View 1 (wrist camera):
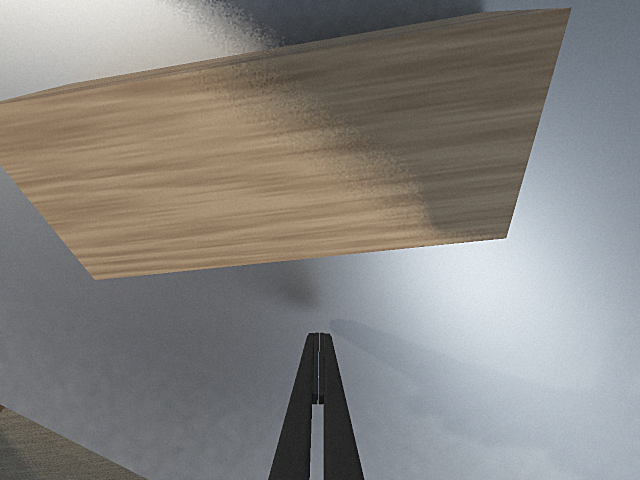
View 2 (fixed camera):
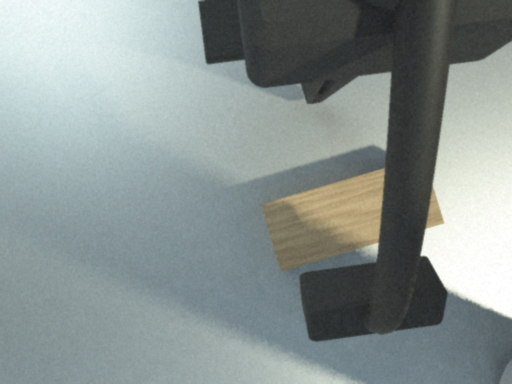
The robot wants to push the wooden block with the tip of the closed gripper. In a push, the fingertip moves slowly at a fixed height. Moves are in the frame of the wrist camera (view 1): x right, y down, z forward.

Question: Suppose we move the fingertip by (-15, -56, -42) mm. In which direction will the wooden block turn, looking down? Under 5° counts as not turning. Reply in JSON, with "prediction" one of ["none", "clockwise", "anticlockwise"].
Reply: {"prediction": "clockwise"}

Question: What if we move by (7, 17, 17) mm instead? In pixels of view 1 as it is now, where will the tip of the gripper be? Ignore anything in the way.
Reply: (335, 362)
